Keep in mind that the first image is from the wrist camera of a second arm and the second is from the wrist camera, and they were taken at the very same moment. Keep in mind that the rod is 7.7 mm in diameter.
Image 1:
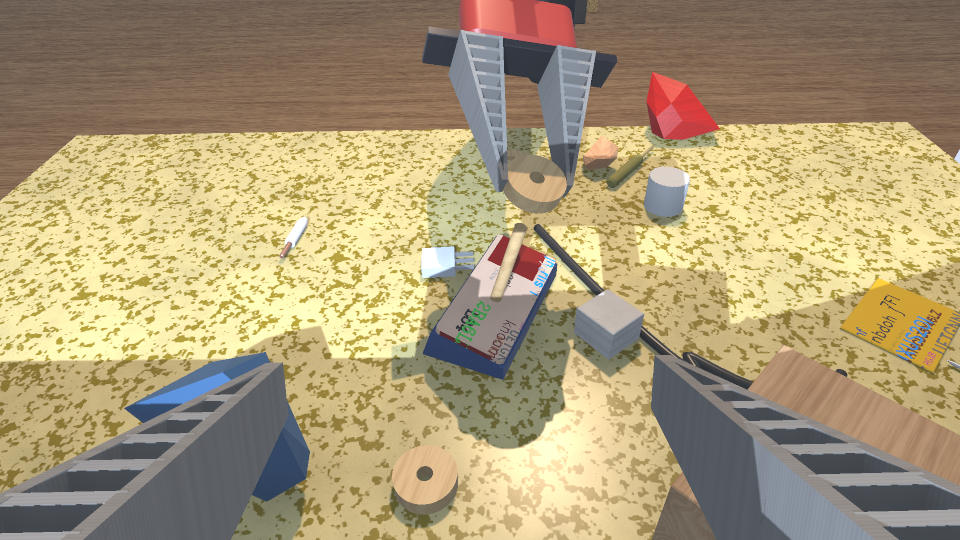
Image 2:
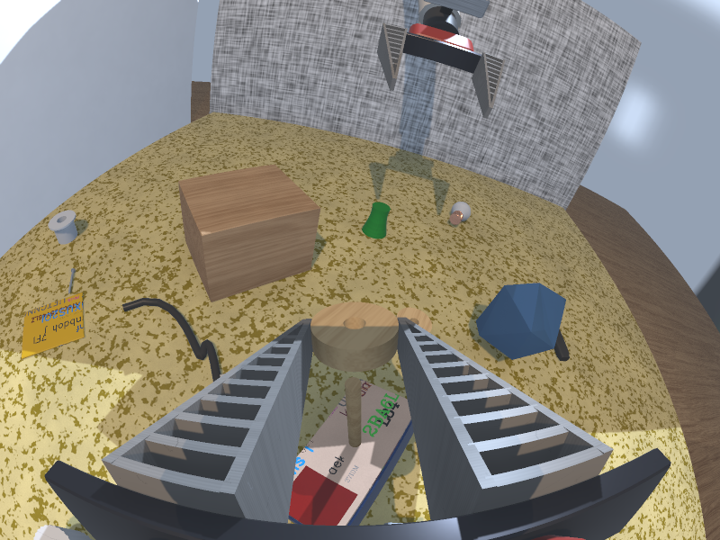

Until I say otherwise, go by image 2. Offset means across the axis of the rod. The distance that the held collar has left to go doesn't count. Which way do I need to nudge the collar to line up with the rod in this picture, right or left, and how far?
Left, 1.2 mm

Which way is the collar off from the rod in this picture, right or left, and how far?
Right, 1.2 mm

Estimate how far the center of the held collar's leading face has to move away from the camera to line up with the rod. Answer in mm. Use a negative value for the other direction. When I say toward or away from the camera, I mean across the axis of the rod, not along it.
0.6

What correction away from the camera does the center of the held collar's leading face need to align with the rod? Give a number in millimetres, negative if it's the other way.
0.6

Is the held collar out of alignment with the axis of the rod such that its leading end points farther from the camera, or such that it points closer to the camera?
Closer

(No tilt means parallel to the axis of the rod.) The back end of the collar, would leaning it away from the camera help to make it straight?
No

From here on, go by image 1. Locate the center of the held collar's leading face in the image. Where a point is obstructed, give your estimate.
(531, 189)

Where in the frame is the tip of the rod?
(520, 227)

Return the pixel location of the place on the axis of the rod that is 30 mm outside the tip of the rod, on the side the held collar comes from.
(535, 187)

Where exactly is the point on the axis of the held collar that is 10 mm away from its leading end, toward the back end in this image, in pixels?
(537, 177)

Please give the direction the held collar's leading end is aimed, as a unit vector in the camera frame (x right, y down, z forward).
[-0.22, 0.53, 0.82]

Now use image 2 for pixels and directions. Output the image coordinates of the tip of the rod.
(353, 383)

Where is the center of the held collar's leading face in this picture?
(354, 344)

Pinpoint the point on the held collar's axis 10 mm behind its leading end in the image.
(354, 323)

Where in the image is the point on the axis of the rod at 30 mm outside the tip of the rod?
(351, 339)

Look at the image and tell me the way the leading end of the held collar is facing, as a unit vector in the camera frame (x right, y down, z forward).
[0.00, 0.92, 0.39]

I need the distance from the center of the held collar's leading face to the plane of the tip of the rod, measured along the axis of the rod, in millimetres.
27.6

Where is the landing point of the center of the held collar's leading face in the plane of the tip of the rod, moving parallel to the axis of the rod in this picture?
(355, 384)

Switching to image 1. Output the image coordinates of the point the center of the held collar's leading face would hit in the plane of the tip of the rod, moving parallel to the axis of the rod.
(518, 226)

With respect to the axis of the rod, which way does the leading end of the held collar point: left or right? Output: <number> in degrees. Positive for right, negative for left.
-4

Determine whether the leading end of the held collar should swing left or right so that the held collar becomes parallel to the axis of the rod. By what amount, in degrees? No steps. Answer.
4° right
